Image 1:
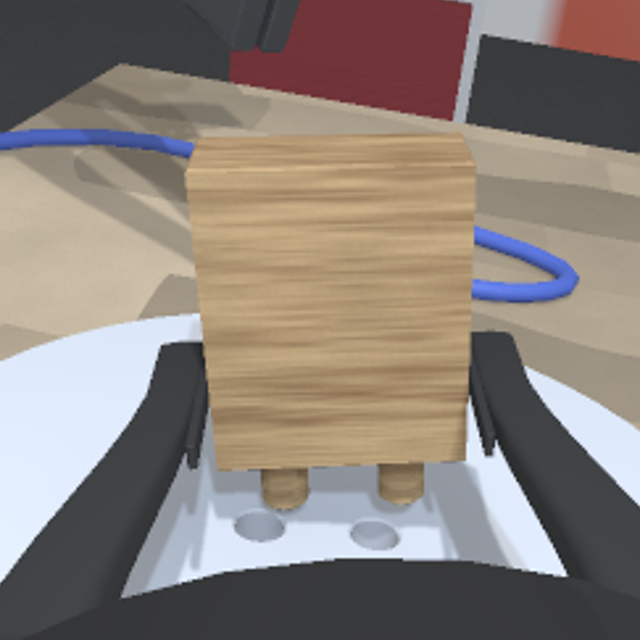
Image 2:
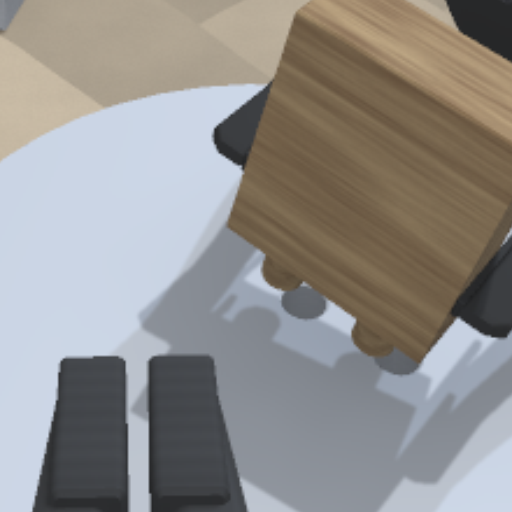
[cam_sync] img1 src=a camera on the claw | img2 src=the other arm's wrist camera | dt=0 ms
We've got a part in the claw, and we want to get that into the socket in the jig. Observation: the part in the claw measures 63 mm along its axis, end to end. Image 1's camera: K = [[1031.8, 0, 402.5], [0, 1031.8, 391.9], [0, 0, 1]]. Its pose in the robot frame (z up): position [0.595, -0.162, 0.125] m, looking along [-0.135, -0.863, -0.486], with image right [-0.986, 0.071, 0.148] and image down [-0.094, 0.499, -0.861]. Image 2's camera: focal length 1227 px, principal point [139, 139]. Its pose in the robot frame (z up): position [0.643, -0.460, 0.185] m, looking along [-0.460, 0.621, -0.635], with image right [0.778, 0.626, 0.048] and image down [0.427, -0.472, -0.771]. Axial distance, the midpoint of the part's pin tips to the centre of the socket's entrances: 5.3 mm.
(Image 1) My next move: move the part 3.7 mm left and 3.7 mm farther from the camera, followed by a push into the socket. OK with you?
Not yet. That move goes the wrong way. Tilt the part's back end 9° right, pivoting on its bottom. Shift the part 3.7 mm left and 3.7 mm closer to the camera. Then slide it straight in.
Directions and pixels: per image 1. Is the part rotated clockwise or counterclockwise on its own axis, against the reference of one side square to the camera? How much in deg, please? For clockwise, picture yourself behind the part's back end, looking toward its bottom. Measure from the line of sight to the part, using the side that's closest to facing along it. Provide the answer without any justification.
0°
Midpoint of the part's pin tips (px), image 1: [343, 495]
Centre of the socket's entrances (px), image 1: [317, 529]
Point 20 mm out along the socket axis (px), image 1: [330, 434]
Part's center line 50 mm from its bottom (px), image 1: [333, 229]
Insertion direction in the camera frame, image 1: [-0.15, 0.86, 0.49]
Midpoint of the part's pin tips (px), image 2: [326, 307]
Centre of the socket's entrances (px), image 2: [349, 327]
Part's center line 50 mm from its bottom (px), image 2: [411, 115]
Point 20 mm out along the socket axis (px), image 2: [367, 251]
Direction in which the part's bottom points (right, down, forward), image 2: [-0.16, 0.70, 0.70]
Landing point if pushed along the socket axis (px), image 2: [322, 326]
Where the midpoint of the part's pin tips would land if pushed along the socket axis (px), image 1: [340, 519]
